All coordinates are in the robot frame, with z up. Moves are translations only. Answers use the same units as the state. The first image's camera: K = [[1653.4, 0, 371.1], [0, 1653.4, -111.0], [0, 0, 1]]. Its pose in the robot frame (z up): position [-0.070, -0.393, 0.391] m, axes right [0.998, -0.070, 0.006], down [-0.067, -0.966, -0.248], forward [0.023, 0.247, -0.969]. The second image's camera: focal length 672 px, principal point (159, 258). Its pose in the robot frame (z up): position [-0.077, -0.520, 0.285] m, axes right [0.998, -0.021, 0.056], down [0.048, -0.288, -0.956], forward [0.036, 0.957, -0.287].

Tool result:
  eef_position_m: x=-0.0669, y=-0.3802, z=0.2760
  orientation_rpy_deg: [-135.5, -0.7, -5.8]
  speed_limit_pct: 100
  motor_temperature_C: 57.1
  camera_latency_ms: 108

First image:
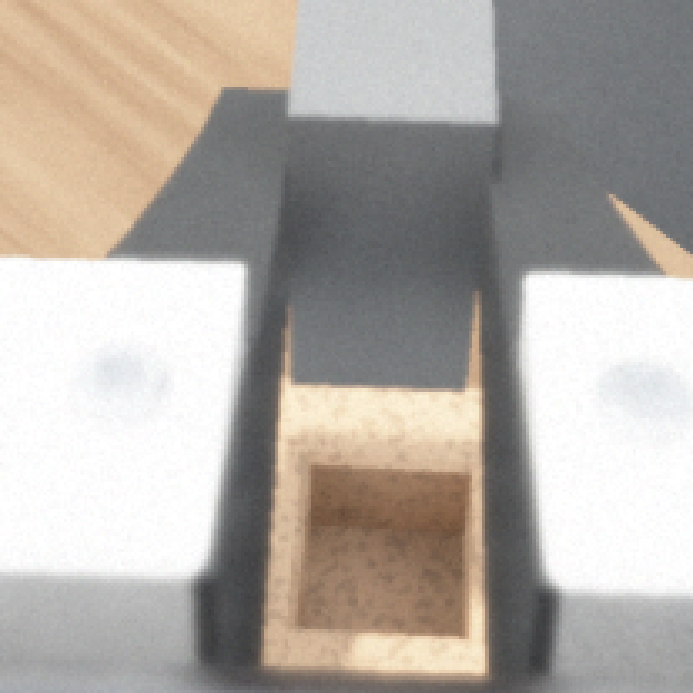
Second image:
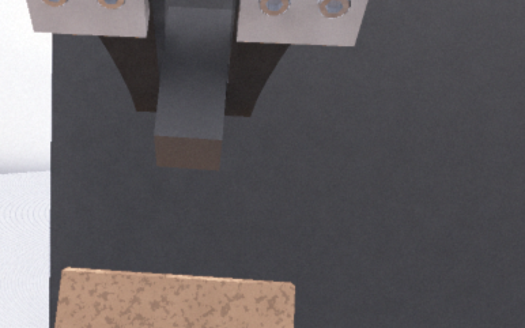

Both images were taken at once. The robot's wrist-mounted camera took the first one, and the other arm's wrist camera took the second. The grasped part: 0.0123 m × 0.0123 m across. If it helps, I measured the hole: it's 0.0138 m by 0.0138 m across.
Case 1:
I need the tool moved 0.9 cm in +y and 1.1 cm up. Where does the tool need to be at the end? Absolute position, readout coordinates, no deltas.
x=-0.0669, y=-0.3712, z=0.2870
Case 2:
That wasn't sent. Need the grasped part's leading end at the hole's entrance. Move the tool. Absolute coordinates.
x=-0.0674, y=-0.3984, z=0.2551
